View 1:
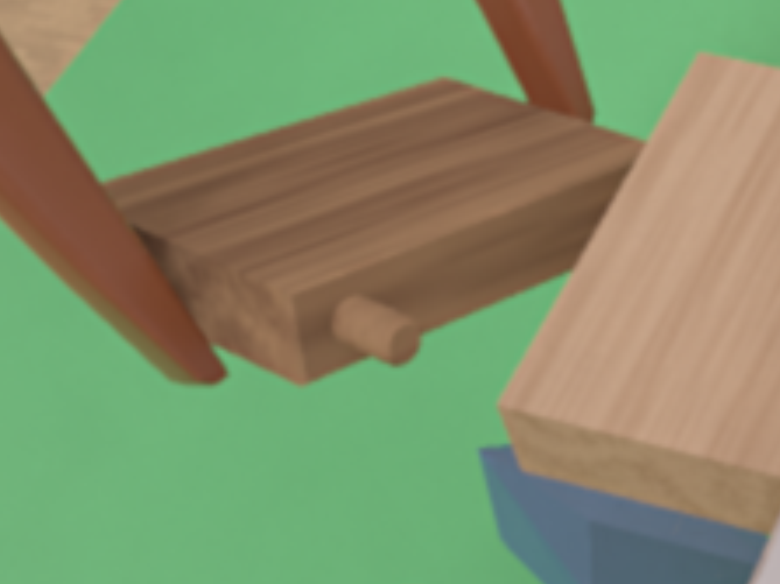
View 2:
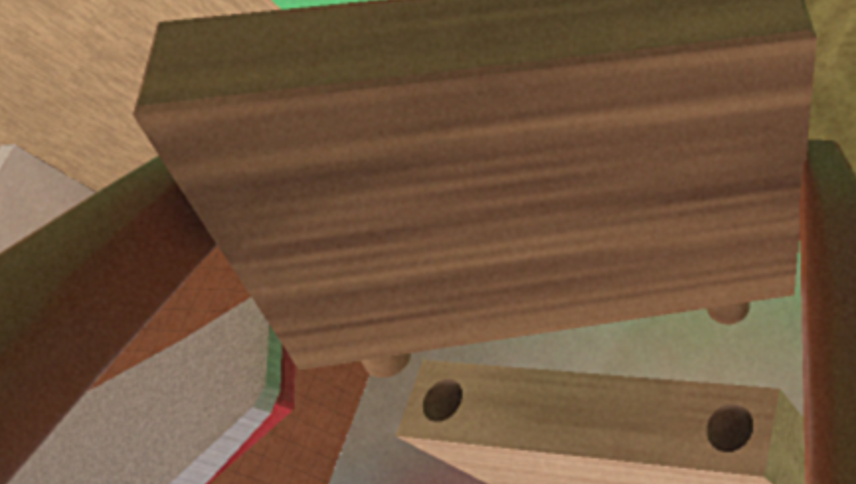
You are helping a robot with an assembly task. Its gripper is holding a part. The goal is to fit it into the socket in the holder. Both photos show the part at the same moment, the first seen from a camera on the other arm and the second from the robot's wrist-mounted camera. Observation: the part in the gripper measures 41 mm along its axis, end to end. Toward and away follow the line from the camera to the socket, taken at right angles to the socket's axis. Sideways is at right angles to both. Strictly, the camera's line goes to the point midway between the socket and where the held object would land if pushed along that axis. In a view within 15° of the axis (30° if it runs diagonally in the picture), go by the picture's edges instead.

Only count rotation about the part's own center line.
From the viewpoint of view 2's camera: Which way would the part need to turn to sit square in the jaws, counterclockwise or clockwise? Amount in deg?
clockwise, 13 degrees
